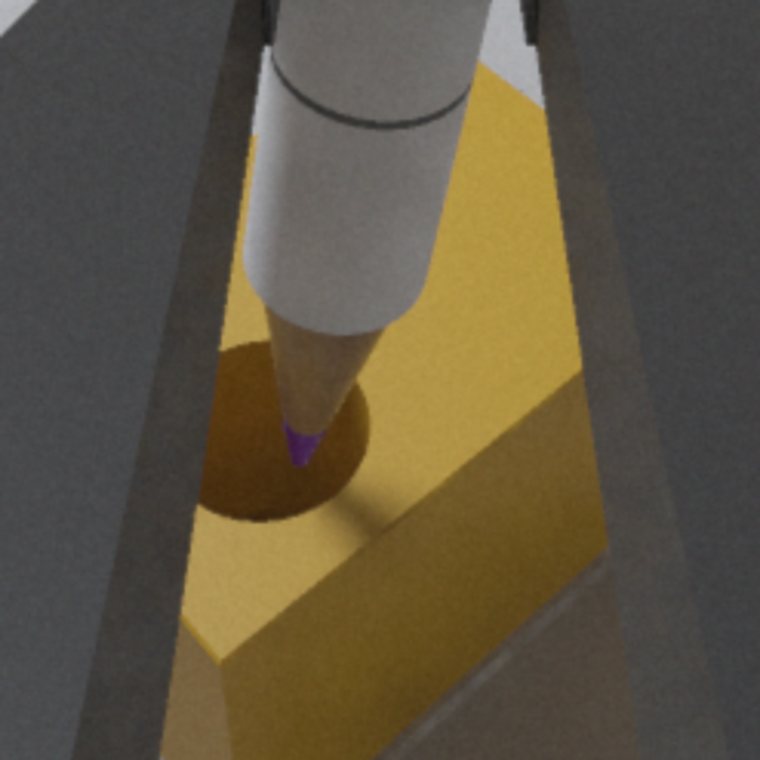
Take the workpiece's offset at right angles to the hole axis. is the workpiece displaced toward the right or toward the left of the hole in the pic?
toward the right

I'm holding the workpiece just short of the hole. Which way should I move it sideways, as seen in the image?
Left.

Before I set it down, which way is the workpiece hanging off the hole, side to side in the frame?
Right

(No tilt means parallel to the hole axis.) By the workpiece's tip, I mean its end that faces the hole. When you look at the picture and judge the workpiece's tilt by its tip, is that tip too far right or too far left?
The tip is too far left.

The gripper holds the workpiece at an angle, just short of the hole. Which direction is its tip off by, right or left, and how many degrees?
Left, 8 degrees

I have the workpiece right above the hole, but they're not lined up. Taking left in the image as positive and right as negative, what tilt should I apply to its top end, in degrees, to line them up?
8°

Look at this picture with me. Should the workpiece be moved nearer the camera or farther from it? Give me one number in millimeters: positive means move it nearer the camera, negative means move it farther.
-5.9 mm

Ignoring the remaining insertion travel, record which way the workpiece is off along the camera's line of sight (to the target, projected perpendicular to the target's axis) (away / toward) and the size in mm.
Toward, 5.9 mm

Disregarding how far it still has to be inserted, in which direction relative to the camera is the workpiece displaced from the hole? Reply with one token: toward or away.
toward
